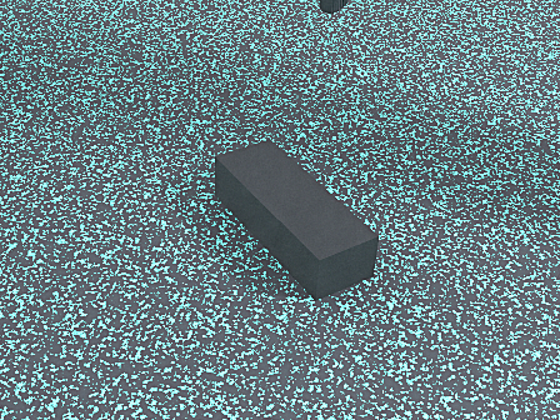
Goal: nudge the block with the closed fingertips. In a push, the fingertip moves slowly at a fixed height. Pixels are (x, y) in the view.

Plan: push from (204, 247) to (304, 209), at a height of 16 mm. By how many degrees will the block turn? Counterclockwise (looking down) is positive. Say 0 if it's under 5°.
27
